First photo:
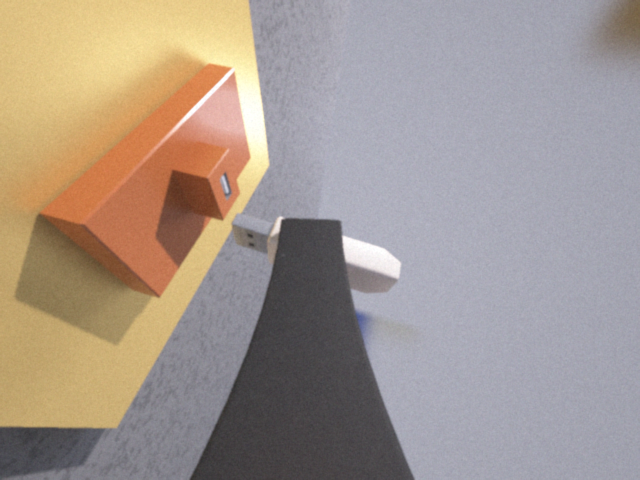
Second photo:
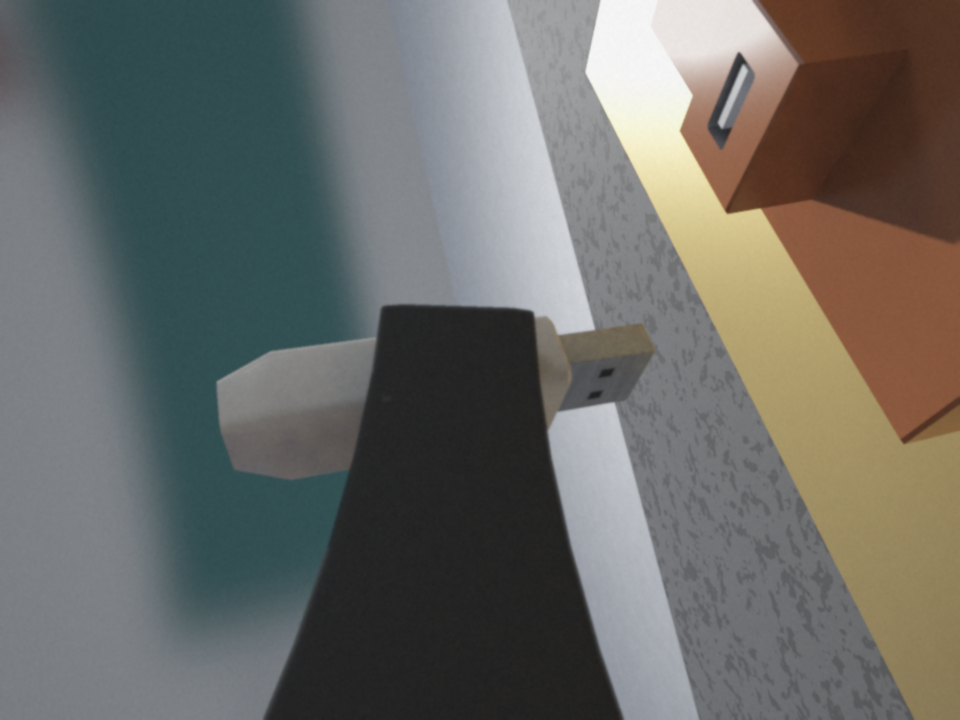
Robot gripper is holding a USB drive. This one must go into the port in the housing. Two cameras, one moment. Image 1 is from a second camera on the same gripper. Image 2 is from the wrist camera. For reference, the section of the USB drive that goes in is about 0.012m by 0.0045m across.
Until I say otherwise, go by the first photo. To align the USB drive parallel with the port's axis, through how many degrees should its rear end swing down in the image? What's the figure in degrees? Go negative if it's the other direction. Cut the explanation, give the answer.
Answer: -3
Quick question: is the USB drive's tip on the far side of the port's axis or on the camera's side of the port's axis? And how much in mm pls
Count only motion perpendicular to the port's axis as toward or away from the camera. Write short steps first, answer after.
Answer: The first photo: tip at [236, 229], port at [226, 186]
The second photo: tip at [635, 363], port at [729, 102]
Let g be the gap along the axis, d the offset away from the first photo's camera, and s the offset downward in the first photo
s ≈ 13.8 mm
In the first photo it looks 5.4 mm out along the axis: 0.89 g + 0.45 d - 0.03 s = 5.4
In the second photo it looks 30.2 mm across the axis (down is positive): -0.99 d + 0.12 s = 30.2
Solving: g = 21.1 mm, d = -28.8 mm
Answer: 28.8 mm to the camera's side
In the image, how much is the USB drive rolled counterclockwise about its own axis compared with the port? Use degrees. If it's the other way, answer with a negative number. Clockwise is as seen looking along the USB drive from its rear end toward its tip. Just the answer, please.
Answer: 2
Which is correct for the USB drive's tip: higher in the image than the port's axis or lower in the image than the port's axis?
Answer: lower
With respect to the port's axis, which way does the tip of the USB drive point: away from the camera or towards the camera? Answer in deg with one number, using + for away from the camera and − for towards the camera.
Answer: -4
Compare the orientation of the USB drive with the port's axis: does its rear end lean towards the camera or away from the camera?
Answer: away
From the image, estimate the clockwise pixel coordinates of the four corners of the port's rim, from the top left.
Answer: [225, 170], [232, 193], [226, 201], [219, 179]
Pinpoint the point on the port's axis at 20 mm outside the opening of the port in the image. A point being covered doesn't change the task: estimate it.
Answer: [271, 197]
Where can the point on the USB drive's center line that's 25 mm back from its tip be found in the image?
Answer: [313, 253]
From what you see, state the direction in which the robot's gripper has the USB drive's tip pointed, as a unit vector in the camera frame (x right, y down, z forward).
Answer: [-0.95, -0.30, 0.03]
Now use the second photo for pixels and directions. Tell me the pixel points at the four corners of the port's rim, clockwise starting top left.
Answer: [738, 48], [756, 75], [721, 152], [706, 126]
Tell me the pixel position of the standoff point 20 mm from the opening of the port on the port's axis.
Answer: [591, 122]
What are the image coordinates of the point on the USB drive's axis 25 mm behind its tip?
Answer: [447, 392]
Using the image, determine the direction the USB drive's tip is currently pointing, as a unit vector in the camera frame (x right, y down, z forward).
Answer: [0.96, -0.14, 0.25]
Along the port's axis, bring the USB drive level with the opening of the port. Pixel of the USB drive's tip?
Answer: [778, 333]
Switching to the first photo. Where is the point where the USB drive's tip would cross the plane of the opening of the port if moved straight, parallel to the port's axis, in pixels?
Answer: [175, 212]
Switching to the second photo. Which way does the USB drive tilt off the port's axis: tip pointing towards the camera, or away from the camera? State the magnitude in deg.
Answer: 4° away
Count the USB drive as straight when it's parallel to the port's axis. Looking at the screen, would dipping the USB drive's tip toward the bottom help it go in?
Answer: No
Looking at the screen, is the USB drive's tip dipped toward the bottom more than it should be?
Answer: Yes
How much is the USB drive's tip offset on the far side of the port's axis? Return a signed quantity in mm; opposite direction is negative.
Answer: -5.0
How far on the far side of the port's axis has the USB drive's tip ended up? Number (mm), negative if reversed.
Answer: -5.0
